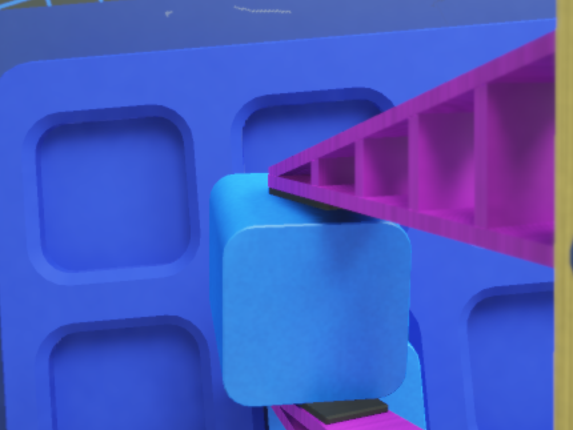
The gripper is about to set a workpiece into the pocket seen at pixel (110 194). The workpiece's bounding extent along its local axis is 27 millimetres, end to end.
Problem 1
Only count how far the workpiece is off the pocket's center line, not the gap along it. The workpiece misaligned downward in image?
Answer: Yes
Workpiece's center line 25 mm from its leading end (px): (315, 309)

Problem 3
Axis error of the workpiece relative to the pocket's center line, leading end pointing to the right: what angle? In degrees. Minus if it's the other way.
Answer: -8

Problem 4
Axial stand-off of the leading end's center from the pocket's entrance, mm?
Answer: Can't tell exactly from nearly end-on: about 14 to 32 mm. A look from the side would help.
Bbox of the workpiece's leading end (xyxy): [209, 170, 364, 324]
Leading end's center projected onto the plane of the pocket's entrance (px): (285, 236)

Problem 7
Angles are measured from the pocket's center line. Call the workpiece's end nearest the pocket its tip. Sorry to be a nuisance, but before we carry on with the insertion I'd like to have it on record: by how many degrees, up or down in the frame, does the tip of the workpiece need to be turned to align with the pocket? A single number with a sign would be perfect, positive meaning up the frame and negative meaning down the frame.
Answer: -14°

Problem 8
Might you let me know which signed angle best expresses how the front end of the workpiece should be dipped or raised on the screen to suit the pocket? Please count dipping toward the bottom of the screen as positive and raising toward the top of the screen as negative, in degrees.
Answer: +14°
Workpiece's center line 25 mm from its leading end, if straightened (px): (288, 265)
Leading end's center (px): (286, 247)

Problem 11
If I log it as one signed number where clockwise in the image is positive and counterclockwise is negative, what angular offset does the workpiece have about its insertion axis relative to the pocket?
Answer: 4°

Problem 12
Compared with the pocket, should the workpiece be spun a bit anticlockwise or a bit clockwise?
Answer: anticlockwise
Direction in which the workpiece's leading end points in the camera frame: [-0.15, -0.16, 0.98]
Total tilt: 16°
